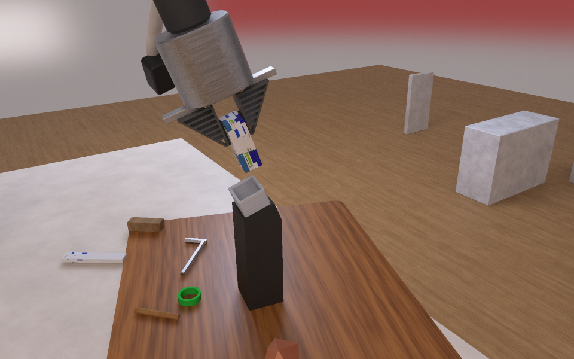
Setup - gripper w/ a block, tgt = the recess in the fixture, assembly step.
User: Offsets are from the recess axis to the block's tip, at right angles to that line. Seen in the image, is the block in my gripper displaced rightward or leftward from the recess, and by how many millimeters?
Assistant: Rightward, 15 mm
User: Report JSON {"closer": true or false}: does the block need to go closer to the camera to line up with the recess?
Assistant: {"closer": false}
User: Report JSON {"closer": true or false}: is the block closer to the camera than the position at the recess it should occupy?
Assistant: {"closer": true}
